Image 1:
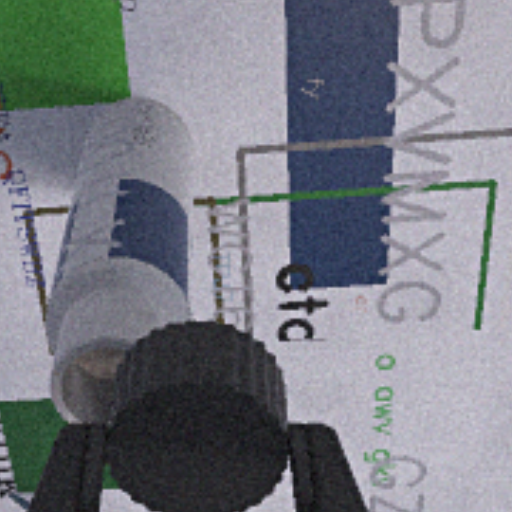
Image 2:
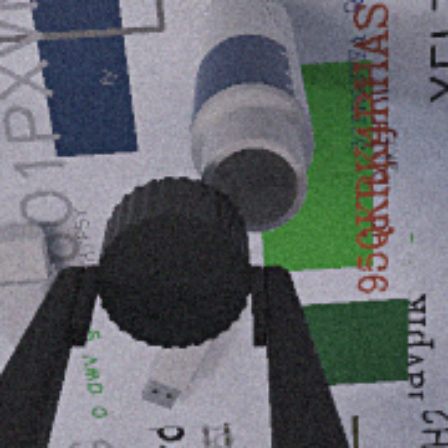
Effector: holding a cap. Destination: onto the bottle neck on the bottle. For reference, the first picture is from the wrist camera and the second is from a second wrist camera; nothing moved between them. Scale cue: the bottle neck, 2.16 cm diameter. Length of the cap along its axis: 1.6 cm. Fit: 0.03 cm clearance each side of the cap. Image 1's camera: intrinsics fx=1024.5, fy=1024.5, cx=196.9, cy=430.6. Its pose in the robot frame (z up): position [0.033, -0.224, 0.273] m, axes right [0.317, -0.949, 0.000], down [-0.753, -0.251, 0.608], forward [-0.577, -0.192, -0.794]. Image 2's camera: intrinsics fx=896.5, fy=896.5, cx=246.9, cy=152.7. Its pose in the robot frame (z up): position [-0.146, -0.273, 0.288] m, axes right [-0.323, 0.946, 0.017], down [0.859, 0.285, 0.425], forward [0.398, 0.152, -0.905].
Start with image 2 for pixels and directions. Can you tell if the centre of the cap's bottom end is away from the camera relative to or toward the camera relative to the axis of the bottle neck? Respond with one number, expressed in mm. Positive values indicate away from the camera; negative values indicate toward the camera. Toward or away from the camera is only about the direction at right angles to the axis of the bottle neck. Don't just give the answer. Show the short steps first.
Image 2: leading end at (176, 241), bottle neck at (254, 187)
Image 1: leading end at (199, 391), bottle neck at (111, 390)
Let g be the gap along the axis, d the offset away from image 2's camera, and s the offset to the right in image 2
s ≈ -15.0 mm
In image 2 it looks 9.7 mm out along the axis: 0.46 g + 0.88 d + 0.08 s = 9.7
In image 1 it looks -1.6 mm out along the axis: 0.58 g - 0.81 d + 0.09 s = -1.6
Solving: g = 9.7 mm, d = 7.3 mm
Answer: 7.3
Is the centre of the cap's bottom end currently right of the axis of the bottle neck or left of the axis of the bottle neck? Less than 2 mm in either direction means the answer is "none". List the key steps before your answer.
Leading end at (176, 241), bottle neck at (254, 187)
Gap along the axis ≈ 9.7 mm
Pushed straight on, it lands at (179, 216)
Its miss has a component of 73.9 px left
Scale that way ≈ 4.92 px/mm
Offset = 73.9 / 4.92 = 15.0 mm
Answer: Left
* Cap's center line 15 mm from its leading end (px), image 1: (197, 451)
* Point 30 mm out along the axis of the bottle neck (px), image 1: (98, 505)
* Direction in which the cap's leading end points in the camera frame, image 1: [0.02, -0.64, 0.77]
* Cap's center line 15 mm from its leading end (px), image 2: (174, 281)
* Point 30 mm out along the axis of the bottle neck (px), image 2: (258, 268)
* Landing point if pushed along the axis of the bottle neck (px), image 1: (199, 358)
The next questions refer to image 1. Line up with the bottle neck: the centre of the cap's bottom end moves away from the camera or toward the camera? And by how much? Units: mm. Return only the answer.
Away, 7.8 mm
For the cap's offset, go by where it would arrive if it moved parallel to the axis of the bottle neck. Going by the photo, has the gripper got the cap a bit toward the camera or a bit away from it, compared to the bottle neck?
A bit toward the camera, 7.8 mm.
